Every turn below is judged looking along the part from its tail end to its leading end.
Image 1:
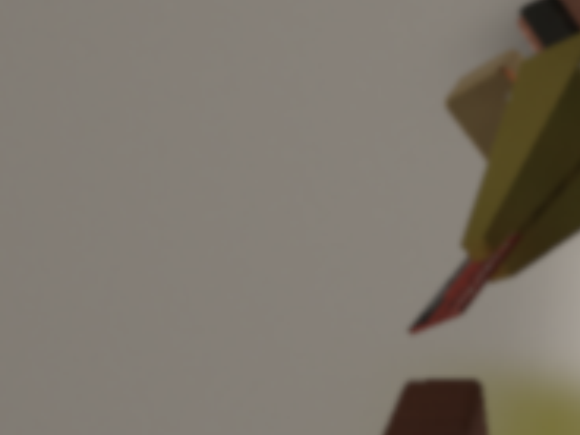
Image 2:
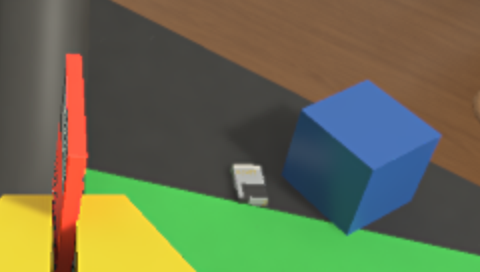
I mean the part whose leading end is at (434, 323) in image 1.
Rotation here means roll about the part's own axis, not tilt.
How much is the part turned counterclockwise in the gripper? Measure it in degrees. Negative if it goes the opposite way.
-5.8
